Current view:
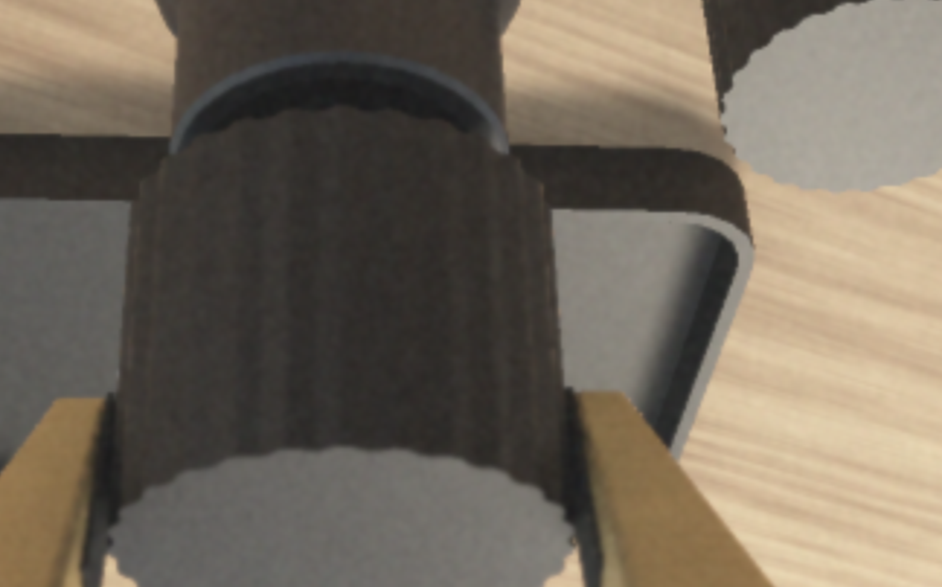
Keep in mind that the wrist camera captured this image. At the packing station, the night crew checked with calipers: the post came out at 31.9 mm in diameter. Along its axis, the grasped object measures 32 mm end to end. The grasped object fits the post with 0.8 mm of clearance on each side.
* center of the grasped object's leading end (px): (341, 233)
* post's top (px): (339, 170)
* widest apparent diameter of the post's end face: 326 px
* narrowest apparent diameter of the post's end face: 201 px
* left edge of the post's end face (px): (176, 171)
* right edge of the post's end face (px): (502, 169)
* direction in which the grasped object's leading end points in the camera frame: [-0.02, -0.85, 0.52]
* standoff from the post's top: 0.71 cm
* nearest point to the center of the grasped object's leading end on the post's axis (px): (340, 231)
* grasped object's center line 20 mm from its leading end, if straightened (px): (342, 422)
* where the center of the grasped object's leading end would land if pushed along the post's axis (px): (340, 172)

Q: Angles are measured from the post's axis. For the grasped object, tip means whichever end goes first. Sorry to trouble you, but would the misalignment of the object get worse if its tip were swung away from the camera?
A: No

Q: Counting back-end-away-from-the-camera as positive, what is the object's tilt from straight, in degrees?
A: 3.1 degrees
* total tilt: 3.1 degrees
